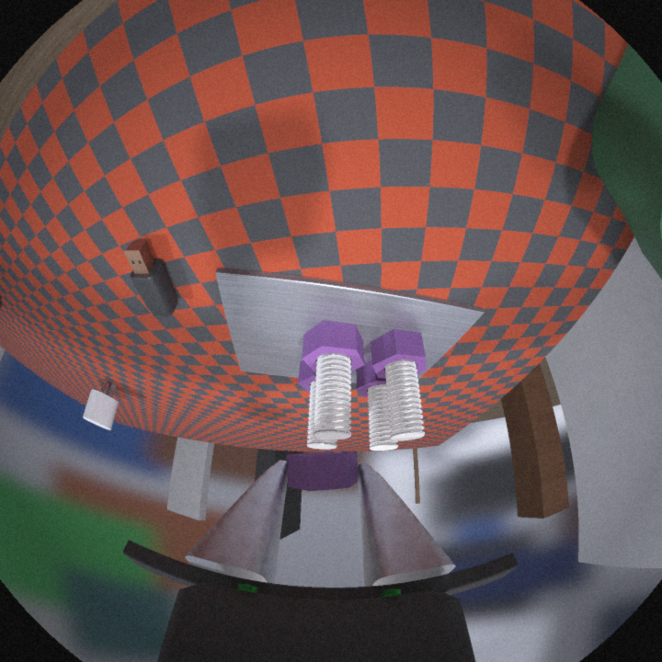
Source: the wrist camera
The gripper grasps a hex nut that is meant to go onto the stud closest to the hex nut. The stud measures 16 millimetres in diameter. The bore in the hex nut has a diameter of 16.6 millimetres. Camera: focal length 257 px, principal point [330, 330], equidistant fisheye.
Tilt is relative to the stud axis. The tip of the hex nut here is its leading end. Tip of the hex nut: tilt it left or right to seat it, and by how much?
Right by 5.1°
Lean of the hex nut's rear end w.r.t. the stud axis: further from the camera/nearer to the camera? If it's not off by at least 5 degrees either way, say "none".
further
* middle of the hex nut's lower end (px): [322, 453]
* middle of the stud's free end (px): [332, 436]
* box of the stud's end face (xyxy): [314, 432, 349, 439]
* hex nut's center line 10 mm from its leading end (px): [323, 476]
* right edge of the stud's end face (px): [349, 436]
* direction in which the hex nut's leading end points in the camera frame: [-0.06, -0.90, 0.42]
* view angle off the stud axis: 78.6 degrees
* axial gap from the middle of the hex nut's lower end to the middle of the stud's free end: 7 mm
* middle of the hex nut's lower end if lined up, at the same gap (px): [331, 452]
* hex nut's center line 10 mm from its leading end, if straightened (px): [321, 476]
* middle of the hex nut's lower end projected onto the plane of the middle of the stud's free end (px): [322, 438]
